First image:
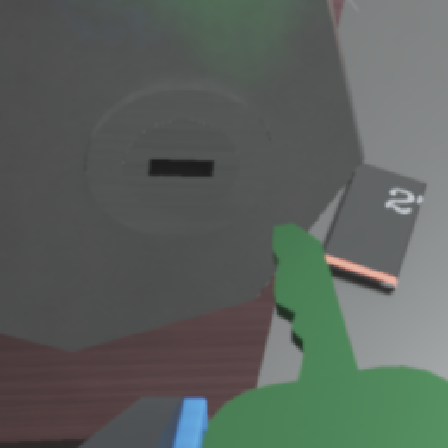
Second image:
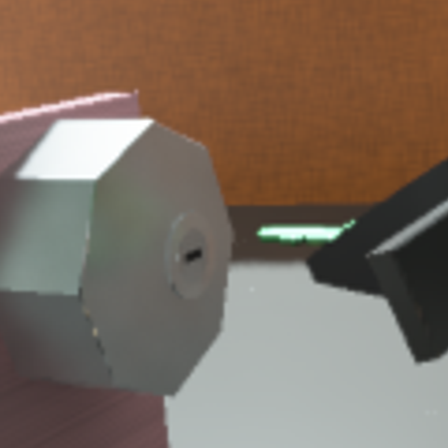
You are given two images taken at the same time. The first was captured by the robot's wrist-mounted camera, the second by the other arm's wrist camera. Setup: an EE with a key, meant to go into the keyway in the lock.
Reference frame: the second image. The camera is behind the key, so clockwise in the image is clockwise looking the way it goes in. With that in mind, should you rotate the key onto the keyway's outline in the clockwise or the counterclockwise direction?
Rotate it in the clockwise direction.
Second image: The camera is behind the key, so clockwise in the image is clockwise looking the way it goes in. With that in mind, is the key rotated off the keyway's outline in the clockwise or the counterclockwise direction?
It's rotated off in the counterclockwise direction.
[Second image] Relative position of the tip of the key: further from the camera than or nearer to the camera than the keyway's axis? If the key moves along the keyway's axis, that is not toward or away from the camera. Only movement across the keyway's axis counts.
Further
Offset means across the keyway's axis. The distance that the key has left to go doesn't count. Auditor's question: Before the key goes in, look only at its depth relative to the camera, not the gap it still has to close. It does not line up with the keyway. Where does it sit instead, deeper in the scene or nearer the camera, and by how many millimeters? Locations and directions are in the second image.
Deeper in the scene, 7.1 mm
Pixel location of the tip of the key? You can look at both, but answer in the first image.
(284,231)
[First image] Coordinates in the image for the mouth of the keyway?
(181,167)
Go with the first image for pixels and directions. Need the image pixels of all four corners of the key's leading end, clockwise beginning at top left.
(274,226), (293,223), (293,237), (274,239)
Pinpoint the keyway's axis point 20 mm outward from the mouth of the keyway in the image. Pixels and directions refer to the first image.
(208,304)
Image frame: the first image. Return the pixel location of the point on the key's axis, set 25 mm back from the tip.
(336,430)
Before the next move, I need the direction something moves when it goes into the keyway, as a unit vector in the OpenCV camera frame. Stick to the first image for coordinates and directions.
[-0.21, -0.79, 0.57]
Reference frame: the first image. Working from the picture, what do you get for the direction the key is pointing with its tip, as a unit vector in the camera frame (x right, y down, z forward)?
[-0.21, -0.79, 0.57]
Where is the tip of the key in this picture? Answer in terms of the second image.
(260,235)
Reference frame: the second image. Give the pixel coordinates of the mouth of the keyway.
(192,255)
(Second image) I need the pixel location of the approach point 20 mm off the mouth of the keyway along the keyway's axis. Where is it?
(270,259)
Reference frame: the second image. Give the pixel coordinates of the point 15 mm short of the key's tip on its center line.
(320,238)
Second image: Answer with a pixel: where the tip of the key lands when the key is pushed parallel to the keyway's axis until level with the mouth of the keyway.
(210,233)
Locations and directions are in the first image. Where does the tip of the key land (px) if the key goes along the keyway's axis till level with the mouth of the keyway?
(261,145)
